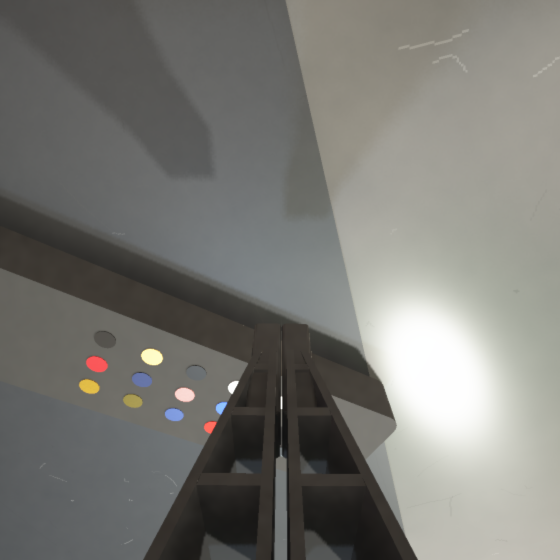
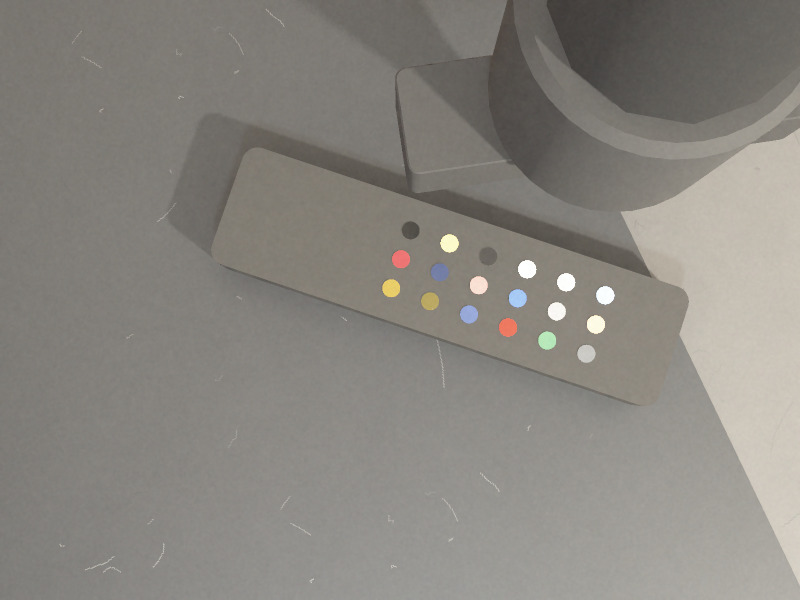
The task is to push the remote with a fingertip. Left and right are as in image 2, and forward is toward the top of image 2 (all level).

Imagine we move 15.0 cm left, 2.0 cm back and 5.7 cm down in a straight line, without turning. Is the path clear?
No
